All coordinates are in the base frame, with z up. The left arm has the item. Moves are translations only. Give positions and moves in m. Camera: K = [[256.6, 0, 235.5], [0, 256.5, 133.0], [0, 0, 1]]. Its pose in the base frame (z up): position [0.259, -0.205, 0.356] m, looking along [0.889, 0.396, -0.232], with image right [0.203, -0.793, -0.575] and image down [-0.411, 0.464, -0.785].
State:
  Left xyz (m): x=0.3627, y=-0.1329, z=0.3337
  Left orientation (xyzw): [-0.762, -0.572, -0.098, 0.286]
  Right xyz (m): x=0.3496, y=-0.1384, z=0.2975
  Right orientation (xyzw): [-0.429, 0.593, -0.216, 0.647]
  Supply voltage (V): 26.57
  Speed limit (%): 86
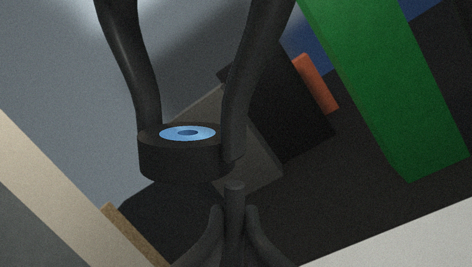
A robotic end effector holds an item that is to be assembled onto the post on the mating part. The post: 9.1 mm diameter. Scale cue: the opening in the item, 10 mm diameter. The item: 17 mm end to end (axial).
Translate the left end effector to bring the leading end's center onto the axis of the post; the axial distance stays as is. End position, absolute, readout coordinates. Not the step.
x=0.3489, y=-0.1560, z=0.3208
